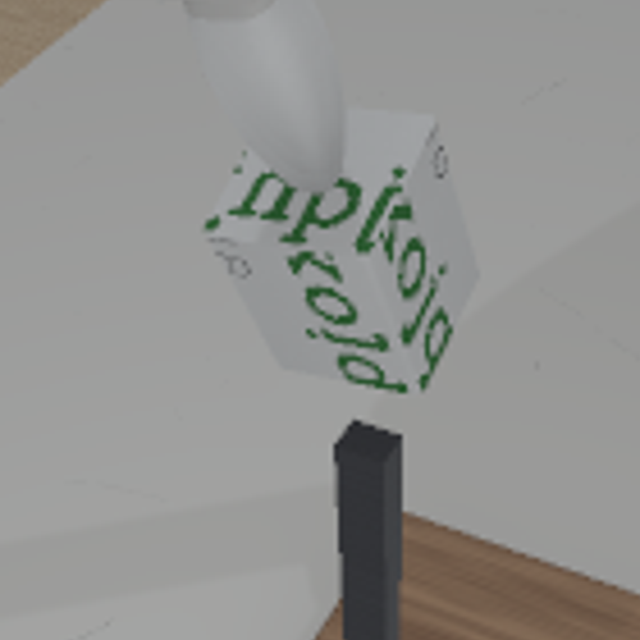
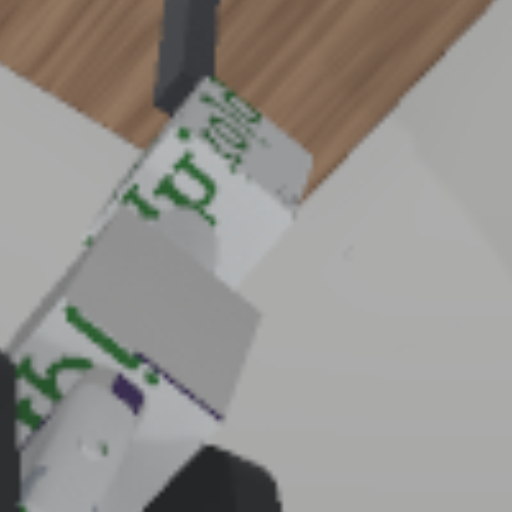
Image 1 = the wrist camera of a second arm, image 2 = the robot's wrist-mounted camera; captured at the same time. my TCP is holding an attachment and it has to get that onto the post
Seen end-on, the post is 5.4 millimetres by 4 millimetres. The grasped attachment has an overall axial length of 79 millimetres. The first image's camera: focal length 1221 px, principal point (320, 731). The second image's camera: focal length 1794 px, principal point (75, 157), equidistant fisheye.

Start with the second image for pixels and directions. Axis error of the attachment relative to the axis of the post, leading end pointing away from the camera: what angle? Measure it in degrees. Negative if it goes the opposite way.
+16.6

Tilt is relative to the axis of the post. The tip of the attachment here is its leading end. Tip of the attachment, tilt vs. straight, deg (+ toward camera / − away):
-16.6°

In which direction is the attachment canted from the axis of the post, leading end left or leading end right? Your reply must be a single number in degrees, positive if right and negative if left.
+8.4

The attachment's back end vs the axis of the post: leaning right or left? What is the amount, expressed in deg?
8.4° left

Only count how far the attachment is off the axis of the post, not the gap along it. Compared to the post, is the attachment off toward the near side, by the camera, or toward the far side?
Toward the far side, 1 mm.

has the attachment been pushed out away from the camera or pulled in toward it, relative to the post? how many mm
pushed out away from the camera, 1 mm
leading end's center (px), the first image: (378, 320)
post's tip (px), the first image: (368, 440)
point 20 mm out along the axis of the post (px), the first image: (365, 262)
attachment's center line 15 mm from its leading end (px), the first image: (326, 197)
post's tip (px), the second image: (182, 97)
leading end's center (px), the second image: (217, 170)
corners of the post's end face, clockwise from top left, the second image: (182, 70), (213, 90), (183, 124), (152, 105)
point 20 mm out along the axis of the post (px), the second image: (171, 212)
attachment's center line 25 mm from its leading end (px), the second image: (171, 259)
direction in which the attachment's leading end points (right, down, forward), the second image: [0.23, -0.30, 0.92]
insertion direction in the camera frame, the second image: [0.10, -0.57, 0.81]
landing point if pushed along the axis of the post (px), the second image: (221, 112)
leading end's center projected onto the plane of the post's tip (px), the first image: (378, 409)
